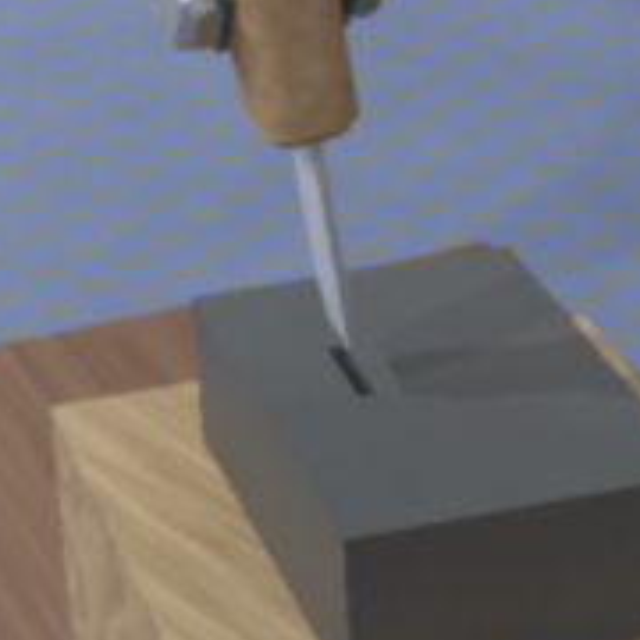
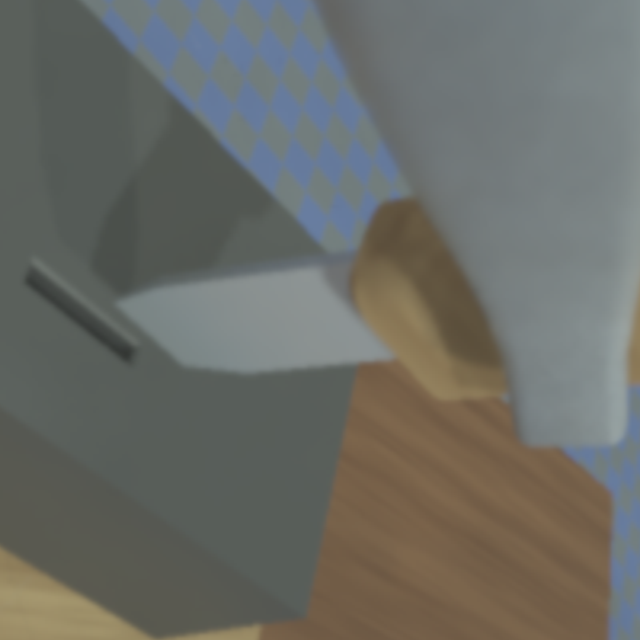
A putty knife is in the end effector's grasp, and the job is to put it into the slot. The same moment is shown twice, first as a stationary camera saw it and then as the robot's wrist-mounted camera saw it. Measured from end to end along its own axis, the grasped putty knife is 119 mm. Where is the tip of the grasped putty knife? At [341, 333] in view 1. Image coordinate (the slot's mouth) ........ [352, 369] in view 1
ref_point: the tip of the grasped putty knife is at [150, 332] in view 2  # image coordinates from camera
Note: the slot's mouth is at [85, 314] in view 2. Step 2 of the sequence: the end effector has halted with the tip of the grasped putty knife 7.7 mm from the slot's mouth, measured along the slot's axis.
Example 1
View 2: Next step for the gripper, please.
Swing the putty knife's back end 5.4 deg up in the image and 4.9 deg farther from the camera, pivoting on its leading end. Roll it 2.4 deg counterclockwise, as seen from its back end. Shift the putty knife 3.7 mm up in the image and 0.6 mm closer to the camera. Then guide it straight in.

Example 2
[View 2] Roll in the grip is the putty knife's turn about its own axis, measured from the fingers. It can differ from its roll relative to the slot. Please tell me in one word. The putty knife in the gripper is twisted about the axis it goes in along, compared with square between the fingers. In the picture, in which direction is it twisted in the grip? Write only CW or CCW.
CW

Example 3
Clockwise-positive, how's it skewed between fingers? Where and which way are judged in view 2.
+11.6°

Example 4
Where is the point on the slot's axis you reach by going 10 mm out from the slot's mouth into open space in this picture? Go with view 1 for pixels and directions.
[350, 307]

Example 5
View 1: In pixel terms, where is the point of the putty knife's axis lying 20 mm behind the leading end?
[318, 210]

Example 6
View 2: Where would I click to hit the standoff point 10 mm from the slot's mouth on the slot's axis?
[154, 296]

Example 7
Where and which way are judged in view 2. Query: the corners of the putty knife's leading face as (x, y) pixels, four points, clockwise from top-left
[116, 297], [186, 359], [183, 365], [113, 303]

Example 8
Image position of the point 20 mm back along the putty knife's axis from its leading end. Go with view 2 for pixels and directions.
[293, 315]

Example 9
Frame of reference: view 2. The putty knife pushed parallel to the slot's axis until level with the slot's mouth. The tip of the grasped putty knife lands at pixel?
[97, 345]

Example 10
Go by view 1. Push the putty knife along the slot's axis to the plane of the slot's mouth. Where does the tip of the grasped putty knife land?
[344, 380]
